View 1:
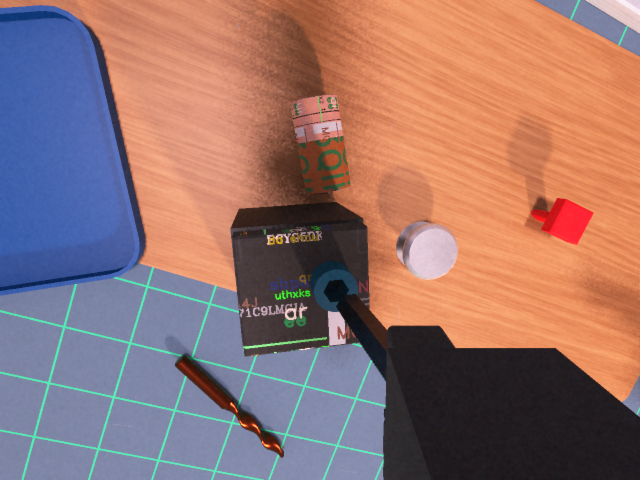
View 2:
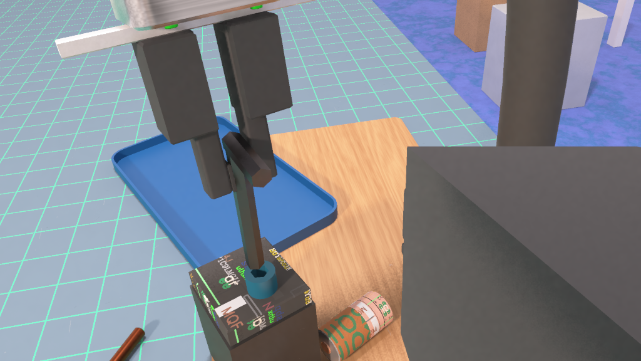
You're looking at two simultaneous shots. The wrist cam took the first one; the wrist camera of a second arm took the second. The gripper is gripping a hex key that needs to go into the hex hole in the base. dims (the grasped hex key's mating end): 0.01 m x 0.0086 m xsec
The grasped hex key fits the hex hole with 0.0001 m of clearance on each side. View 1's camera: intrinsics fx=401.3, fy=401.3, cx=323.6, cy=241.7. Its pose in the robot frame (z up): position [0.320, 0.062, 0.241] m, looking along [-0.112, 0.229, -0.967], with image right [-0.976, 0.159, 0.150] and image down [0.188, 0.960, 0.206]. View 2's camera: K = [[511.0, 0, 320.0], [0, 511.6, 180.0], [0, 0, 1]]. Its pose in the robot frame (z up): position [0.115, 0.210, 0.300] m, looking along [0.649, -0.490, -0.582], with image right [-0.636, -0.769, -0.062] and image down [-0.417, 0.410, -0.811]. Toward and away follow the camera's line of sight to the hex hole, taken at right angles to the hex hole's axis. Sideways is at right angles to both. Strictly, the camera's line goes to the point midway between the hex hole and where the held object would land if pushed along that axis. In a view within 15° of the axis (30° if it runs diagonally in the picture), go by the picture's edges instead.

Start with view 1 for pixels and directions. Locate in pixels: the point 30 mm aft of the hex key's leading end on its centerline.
[376, 340]

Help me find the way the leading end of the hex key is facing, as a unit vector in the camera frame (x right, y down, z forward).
[-0.22, -0.21, 0.95]

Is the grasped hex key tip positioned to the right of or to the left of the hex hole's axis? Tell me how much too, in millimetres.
Right, 1.4 mm

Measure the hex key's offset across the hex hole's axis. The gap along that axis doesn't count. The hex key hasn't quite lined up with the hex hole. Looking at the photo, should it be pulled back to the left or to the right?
It should be pulled back to the left.

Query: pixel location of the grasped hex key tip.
[348, 304]

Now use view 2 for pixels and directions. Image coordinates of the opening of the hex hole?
[259, 271]

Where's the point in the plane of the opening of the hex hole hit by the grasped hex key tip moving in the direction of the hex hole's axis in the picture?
[257, 276]

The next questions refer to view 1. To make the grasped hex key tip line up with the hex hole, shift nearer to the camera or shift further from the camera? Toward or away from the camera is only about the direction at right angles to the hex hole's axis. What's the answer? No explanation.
Nearer

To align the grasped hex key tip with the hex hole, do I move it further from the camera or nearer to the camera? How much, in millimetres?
Nearer, 3.4 mm

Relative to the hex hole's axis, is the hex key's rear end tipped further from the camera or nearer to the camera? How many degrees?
Further, 2.2°

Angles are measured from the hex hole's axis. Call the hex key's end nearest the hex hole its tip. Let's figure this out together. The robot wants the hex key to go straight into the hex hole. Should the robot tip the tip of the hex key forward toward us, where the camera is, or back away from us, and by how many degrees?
Back away from us, 2.2 degrees.

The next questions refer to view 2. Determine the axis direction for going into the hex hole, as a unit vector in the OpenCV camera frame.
[0.06, 0.81, 0.58]

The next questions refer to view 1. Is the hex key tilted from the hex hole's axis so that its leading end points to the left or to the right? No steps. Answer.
Left

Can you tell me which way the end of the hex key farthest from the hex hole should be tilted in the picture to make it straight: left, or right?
Left

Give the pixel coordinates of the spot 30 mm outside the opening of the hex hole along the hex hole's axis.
[353, 321]

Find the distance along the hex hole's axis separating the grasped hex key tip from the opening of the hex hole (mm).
9.6 mm

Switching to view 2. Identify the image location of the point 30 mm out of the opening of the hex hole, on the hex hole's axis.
[252, 231]

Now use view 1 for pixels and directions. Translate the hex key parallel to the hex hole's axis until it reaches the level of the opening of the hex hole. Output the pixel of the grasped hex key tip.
[343, 296]

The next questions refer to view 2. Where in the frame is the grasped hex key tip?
[255, 263]

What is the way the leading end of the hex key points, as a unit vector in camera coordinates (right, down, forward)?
[0.03, 0.77, 0.63]

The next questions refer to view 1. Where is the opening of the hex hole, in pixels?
[336, 290]

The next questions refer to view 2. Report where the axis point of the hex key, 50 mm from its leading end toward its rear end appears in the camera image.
[243, 194]
